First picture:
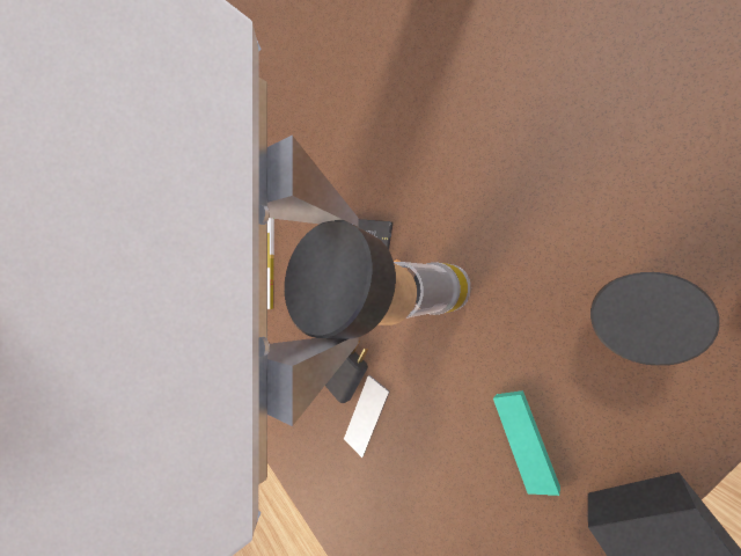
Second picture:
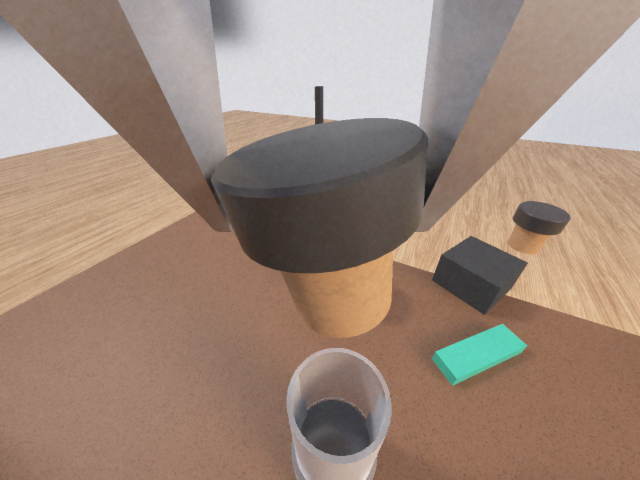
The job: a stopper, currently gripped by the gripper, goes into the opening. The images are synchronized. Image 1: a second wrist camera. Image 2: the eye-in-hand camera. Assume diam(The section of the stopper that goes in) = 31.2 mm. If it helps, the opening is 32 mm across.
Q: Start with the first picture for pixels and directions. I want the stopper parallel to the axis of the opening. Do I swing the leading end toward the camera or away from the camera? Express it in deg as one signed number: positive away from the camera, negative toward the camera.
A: -1.4

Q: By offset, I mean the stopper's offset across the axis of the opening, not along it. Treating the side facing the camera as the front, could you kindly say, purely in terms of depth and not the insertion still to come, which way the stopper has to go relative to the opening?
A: Toward the back

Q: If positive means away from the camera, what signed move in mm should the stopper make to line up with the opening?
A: +15.8 mm

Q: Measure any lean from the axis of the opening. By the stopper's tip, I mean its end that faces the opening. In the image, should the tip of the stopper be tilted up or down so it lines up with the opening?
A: up

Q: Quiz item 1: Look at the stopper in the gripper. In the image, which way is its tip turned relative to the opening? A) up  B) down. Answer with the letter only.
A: B
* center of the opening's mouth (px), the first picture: (397,290)
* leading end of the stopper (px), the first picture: (389,294)
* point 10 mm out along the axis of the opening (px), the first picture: (388,290)
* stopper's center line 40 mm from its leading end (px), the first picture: (333,280)
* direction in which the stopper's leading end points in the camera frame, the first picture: [0.58, 0.18, 0.80]
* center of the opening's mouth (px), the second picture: (338,396)
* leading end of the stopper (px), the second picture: (342,295)
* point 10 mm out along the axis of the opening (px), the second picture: (339,382)
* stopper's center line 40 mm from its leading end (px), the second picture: (320,174)
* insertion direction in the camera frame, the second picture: [0.00, 0.80, 0.59]
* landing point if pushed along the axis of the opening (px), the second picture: (338,352)
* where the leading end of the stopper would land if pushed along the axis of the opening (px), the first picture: (420,292)
